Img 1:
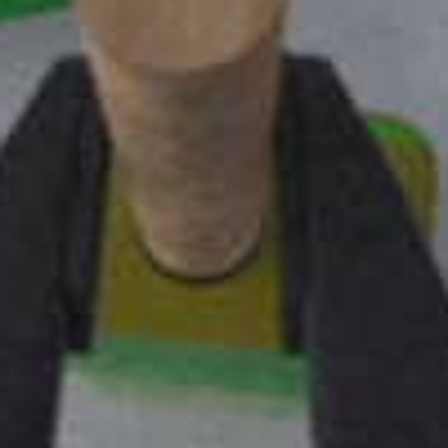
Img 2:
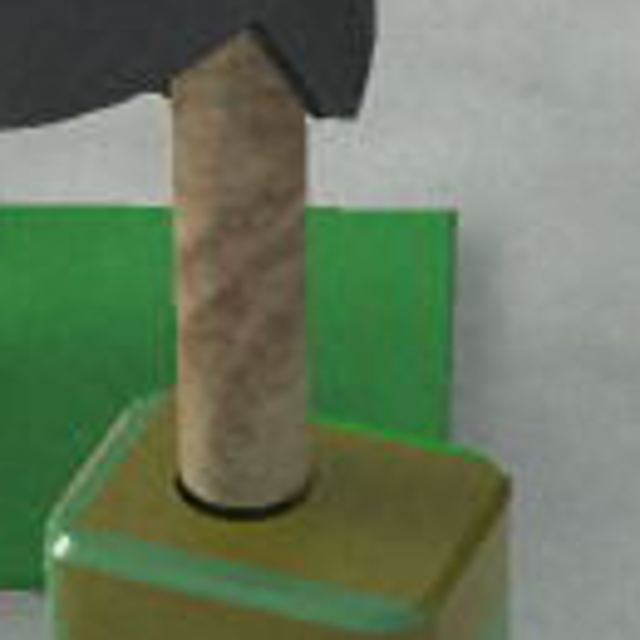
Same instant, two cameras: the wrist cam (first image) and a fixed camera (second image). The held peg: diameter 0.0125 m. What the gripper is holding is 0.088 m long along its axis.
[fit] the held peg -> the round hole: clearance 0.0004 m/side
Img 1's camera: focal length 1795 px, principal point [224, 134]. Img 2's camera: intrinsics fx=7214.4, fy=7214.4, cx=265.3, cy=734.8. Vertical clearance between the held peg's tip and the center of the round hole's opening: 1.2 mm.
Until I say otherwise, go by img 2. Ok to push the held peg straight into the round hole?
Yes. It's lined up and straight, so guide it straight in.

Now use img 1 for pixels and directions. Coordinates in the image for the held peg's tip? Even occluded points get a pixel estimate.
[199, 216]

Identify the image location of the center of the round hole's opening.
[200, 221]

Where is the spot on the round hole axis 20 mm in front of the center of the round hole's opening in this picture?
[197, 187]

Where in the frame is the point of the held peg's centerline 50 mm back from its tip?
[191, 110]

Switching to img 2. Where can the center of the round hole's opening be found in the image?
[244, 481]

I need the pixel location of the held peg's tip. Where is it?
[245, 469]

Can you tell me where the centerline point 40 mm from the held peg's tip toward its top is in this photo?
[238, 119]

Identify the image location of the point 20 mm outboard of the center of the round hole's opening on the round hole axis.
[241, 309]

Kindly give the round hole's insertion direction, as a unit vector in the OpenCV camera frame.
[0.01, 0.79, 0.62]

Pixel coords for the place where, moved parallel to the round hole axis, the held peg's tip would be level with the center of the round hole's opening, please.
[245, 478]

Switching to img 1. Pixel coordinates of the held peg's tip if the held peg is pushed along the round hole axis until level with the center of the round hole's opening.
[200, 218]
